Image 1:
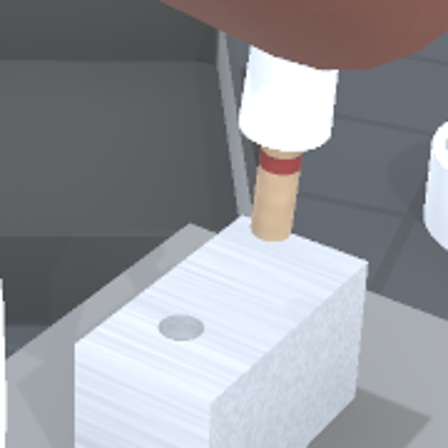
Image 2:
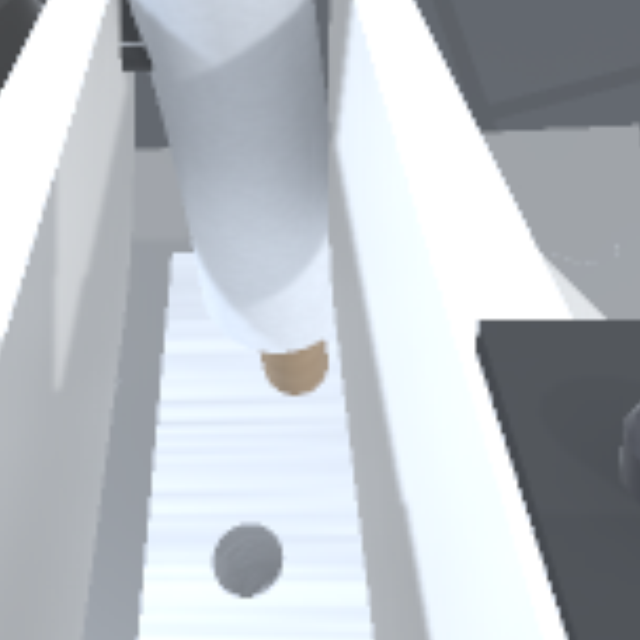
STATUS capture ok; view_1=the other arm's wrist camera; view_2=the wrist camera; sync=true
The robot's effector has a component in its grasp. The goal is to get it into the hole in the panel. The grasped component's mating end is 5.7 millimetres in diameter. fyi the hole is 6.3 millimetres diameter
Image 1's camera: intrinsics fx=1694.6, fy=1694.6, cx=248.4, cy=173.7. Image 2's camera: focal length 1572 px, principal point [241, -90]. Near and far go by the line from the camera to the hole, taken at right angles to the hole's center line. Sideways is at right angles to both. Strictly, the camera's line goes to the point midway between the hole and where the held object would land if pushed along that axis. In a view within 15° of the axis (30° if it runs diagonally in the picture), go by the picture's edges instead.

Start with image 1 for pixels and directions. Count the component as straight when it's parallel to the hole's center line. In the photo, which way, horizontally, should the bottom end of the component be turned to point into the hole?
Right

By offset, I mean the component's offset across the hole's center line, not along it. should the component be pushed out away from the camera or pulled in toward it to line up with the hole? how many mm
pulled in toward the camera, 8 mm

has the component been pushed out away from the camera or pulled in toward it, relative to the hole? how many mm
pushed out away from the camera, 8 mm

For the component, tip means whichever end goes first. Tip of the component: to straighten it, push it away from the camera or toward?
Toward

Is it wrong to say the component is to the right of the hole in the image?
No
